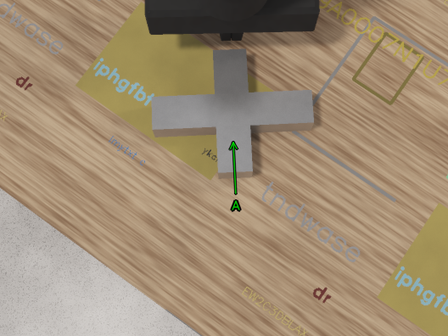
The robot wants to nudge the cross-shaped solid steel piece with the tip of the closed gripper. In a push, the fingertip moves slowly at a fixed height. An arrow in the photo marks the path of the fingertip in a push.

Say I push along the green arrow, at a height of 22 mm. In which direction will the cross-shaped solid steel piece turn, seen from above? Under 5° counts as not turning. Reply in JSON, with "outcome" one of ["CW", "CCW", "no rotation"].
{"outcome": "no rotation"}
